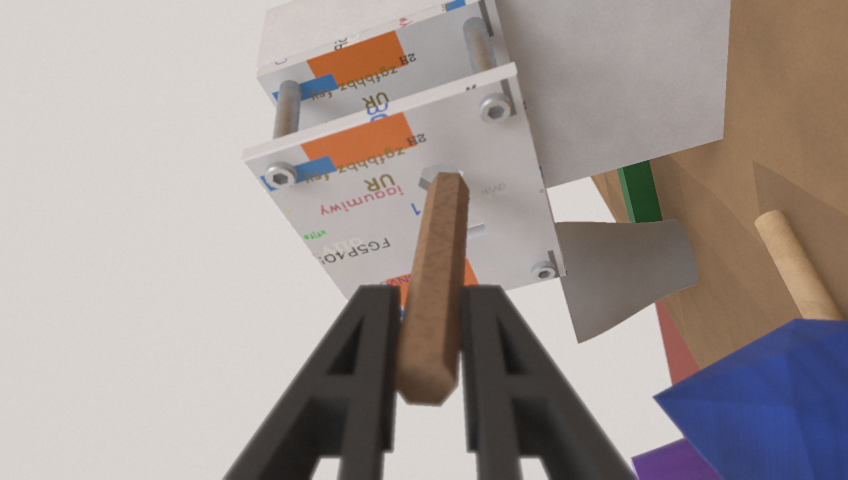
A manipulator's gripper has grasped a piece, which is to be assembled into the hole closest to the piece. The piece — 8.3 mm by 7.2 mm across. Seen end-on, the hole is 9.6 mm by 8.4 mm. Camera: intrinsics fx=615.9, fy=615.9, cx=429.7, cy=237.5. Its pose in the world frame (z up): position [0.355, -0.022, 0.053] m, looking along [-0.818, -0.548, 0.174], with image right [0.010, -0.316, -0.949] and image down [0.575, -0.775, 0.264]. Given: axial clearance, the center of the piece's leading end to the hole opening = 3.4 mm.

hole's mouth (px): (440, 179)
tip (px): (448, 189)
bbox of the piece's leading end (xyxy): [429, 172, 468, 205]
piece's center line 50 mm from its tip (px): (427, 352)
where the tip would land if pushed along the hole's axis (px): (446, 177)
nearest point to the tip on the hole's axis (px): (442, 191)
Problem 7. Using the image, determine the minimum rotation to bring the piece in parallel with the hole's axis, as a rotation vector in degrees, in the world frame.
[1, 3, -21]
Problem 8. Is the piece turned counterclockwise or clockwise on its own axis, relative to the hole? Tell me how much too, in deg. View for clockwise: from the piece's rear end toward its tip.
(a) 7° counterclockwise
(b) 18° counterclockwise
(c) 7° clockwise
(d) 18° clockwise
d
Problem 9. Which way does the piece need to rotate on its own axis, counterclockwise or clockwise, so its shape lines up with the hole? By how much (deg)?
counterclockwise, 18°
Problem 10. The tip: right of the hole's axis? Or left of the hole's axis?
right
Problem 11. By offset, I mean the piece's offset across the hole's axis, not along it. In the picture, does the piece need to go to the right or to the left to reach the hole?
It needs to go to the left.
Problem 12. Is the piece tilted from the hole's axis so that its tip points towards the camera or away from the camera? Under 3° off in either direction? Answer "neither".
away
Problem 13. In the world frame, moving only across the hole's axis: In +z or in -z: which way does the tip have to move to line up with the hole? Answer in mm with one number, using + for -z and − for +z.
-1
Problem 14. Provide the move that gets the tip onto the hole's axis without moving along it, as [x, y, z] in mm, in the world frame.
[0.0, 0.0, 1.3]
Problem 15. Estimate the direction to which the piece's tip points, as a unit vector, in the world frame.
[-0.99, -0.12, -0.05]
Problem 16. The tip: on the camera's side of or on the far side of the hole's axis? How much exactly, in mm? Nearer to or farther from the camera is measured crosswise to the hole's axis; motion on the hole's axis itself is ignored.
0 mm
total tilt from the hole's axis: 21°
